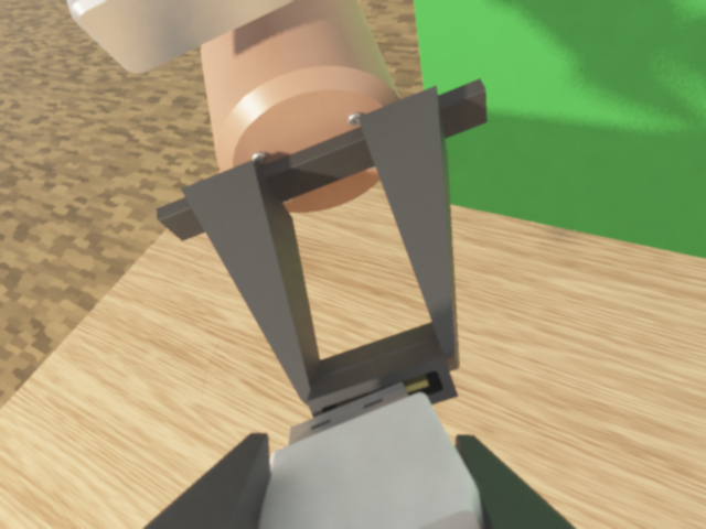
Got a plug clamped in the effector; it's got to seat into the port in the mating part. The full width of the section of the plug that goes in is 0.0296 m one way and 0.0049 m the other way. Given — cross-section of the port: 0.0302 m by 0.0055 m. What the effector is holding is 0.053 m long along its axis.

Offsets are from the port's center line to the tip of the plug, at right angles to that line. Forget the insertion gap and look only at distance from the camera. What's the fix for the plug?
Move it toward the camera.
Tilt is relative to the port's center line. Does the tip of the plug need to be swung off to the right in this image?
Yes.
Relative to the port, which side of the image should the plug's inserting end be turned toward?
Right
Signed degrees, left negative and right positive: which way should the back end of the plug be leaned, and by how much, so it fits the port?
-7°
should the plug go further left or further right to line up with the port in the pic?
further right
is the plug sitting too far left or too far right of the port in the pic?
too far left
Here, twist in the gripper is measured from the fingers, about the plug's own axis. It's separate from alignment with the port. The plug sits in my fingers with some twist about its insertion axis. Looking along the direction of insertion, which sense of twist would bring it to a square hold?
Clockwise
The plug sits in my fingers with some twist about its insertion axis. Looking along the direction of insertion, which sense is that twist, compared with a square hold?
Counterclockwise
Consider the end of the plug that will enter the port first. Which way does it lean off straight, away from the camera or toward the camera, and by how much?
Away from the camera, 3°
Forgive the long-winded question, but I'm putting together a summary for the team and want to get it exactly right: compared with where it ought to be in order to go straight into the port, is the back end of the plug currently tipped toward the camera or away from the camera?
Toward
